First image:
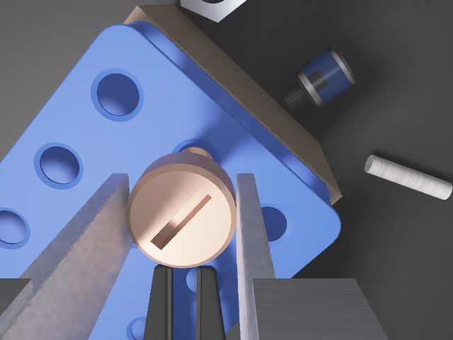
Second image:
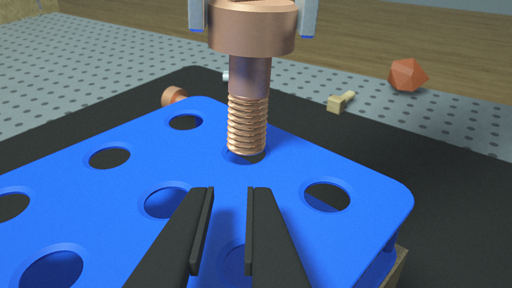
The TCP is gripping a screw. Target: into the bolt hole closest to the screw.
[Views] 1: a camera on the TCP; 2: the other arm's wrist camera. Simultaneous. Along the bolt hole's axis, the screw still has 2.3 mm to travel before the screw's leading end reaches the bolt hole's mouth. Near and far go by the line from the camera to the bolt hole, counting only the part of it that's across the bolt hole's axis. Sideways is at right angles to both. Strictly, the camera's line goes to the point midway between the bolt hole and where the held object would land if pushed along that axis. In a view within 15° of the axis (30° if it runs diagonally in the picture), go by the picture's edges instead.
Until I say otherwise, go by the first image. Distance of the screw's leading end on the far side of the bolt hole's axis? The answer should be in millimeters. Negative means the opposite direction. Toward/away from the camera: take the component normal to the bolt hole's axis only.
0
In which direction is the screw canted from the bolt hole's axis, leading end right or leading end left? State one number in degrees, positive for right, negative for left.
-1.4
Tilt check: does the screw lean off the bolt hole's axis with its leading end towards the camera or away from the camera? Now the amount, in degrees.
6.0 degrees away
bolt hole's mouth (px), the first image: (195, 163)
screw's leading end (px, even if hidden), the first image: (194, 165)
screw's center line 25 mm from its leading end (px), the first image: (189, 185)
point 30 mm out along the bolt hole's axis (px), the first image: (184, 194)
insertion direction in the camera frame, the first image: [0.06, -0.35, 0.93]
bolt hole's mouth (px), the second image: (246, 151)
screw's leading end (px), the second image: (245, 146)
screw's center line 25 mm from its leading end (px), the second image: (248, 88)
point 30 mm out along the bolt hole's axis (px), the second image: (244, 83)
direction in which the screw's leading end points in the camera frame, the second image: [-0.06, 0.88, 0.47]
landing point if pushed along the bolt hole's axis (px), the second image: (246, 151)
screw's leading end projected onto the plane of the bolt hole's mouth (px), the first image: (195, 163)
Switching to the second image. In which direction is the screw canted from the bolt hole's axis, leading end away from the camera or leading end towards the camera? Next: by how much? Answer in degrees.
5.1 degrees towards
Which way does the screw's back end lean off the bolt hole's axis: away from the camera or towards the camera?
away
